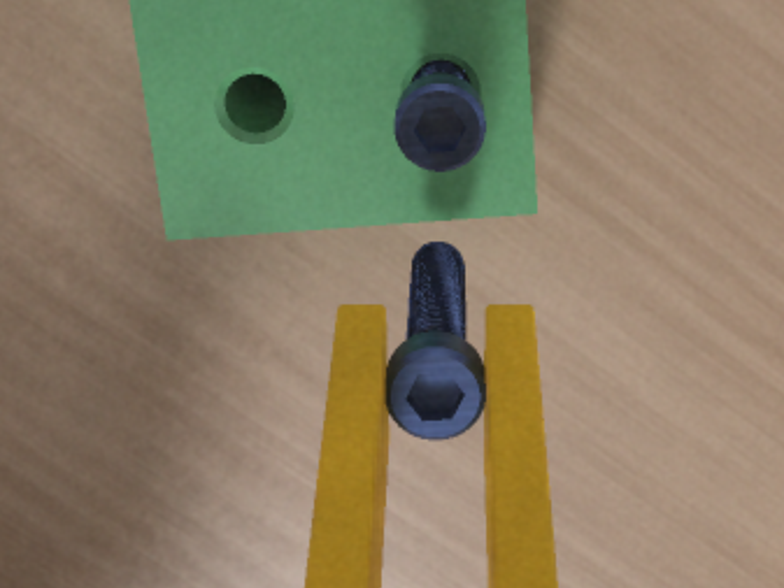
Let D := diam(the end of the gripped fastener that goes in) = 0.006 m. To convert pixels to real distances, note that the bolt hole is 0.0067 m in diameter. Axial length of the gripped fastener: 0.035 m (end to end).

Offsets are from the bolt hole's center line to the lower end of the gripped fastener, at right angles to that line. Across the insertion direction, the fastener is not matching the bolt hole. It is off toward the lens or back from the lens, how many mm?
Back from the lens, 12 mm.
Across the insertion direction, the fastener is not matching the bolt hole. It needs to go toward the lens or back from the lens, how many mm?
Toward the lens, 12 mm.
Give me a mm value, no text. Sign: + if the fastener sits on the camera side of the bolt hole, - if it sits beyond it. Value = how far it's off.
-12
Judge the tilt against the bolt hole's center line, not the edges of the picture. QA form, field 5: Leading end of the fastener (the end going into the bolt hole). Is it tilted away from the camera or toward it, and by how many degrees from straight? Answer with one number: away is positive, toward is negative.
2°
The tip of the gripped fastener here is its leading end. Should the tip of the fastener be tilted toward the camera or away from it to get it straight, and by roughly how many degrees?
Toward the camera, 2°
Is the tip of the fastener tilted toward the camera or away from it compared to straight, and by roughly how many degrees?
Away from the camera, 2°
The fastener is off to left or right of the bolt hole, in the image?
Right
